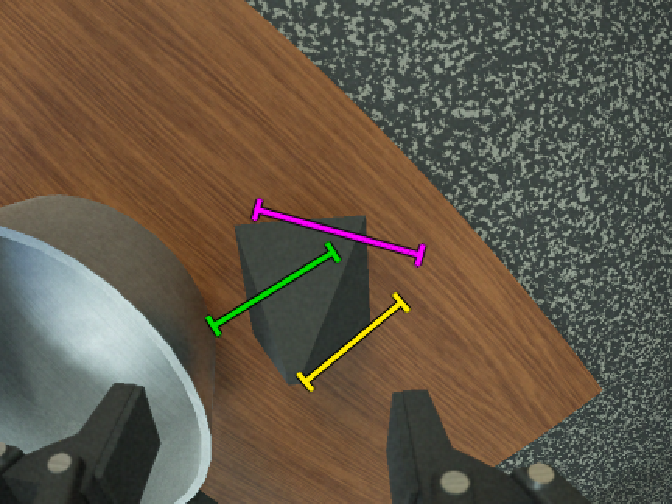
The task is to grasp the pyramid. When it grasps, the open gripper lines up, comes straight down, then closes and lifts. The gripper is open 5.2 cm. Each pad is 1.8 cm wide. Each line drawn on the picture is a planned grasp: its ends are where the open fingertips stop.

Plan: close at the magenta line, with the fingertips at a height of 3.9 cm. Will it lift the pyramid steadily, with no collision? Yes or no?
No
